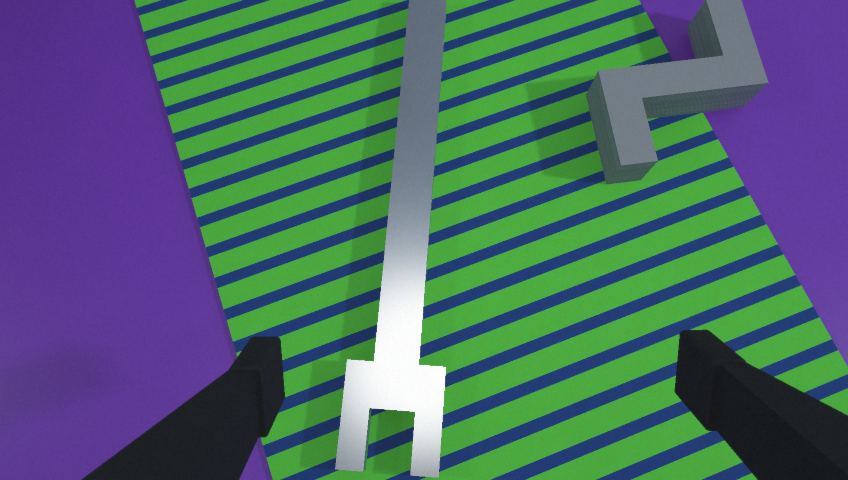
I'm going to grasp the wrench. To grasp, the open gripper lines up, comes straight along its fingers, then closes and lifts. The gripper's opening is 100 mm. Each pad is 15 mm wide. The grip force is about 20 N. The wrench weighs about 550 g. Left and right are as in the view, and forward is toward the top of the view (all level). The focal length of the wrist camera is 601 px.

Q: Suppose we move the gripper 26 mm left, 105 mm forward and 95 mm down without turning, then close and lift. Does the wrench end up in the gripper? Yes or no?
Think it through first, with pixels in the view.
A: Open fingertips: [289, 148] and [509, 145]
Their height above the table: 42 mm
Way in: clear.
Between the pads: nothing. They close 30 mm short of it.
Answer: No

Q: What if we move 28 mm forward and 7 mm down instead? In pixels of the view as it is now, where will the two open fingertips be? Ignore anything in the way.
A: [295, 269] and [654, 263]

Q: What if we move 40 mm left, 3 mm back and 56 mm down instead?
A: [205, 389] and [496, 384]

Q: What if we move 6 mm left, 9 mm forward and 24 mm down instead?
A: [282, 344] and [619, 339]

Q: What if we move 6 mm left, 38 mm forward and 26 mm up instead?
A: [244, 190] and [677, 183]

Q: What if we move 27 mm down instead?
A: [304, 374] and [640, 369]

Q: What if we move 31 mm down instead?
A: [306, 376] and [636, 371]
